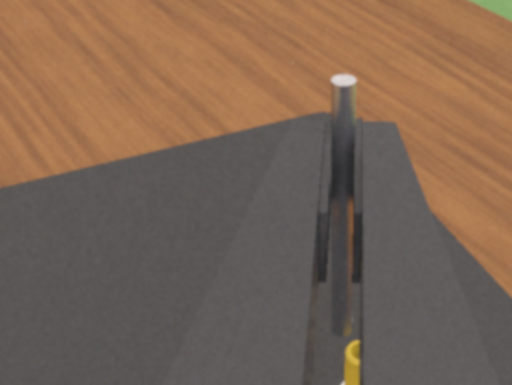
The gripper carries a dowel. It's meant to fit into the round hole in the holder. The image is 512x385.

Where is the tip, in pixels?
(341, 329)

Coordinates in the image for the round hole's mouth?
(361, 351)

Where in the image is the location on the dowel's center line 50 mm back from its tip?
(343, 156)

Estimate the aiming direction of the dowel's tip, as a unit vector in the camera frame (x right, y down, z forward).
[-0.02, 0.88, 0.48]

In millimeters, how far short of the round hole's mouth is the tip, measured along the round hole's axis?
4.3 mm

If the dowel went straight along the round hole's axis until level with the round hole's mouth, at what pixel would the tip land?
(341, 341)

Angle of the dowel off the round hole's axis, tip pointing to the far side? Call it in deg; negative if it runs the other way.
-1.4

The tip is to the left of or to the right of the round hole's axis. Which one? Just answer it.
left

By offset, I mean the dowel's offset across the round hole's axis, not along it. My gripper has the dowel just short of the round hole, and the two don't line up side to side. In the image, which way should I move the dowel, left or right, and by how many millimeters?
Right, 5.1 mm

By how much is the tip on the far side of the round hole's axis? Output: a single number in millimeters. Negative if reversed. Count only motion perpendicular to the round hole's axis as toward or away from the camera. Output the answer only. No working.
2.7

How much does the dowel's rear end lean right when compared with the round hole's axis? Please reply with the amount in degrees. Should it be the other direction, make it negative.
-0.9

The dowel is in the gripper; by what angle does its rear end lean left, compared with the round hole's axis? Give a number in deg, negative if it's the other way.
0.9

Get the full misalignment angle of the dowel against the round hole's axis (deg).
1.7°
